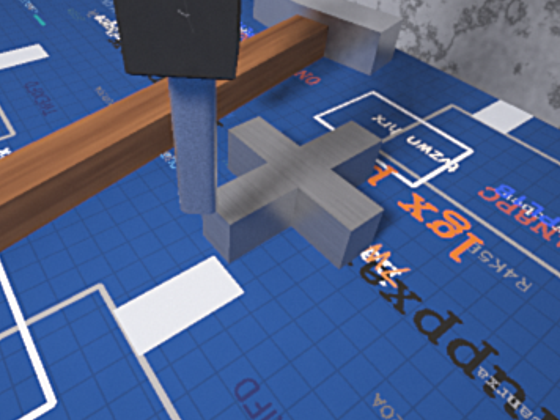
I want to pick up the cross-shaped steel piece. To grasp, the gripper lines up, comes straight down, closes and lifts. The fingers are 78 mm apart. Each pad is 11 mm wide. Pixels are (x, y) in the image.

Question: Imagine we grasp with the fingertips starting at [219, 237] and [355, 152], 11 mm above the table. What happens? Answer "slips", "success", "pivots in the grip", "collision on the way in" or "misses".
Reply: collision on the way in
